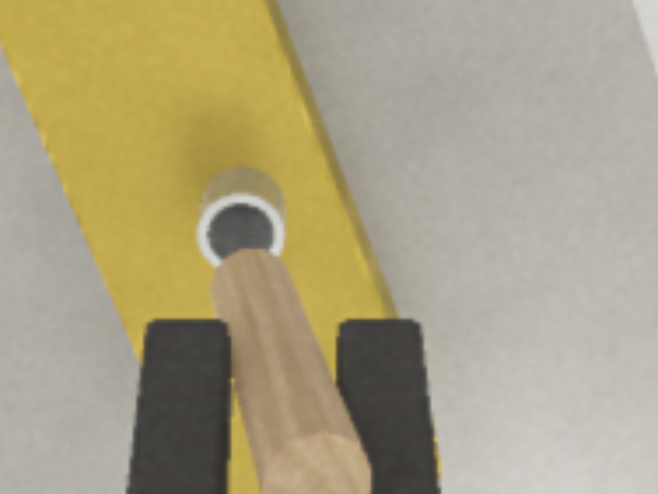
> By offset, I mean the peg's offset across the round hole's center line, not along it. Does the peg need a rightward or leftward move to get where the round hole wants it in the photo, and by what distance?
Leftward, 1.5 mm
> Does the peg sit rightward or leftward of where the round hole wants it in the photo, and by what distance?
Rightward, 1.5 mm
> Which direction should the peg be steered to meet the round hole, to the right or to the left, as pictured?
It should be steered to the left.
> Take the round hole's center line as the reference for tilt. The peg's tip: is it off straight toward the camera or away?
Away, by 4.8°.
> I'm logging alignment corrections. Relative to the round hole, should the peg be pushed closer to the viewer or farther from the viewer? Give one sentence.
It should be pushed farther from the viewer.
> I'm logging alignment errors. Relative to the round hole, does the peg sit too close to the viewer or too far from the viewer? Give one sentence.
It sits too close to the viewer.
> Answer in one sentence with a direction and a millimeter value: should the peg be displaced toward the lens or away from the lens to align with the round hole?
It should be displaced 11.0 mm away from the lens.
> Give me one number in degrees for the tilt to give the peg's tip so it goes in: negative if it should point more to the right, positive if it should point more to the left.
-9.4°
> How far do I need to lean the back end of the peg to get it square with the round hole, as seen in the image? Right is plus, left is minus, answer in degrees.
-9.4°
